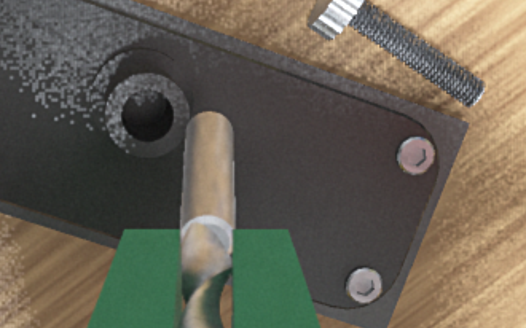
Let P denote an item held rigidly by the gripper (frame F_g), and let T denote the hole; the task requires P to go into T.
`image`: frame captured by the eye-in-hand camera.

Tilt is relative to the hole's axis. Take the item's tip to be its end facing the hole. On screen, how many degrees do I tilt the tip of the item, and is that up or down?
18°, down

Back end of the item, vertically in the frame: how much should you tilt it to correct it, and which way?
18°, up

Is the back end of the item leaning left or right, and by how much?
Left, 6°

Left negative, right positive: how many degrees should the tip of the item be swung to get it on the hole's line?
-6°

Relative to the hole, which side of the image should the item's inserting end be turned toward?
Left

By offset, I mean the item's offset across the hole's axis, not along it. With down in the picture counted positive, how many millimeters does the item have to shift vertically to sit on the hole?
-2.1 mm

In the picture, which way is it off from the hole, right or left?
right

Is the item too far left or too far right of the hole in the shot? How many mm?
Right, 8.3 mm
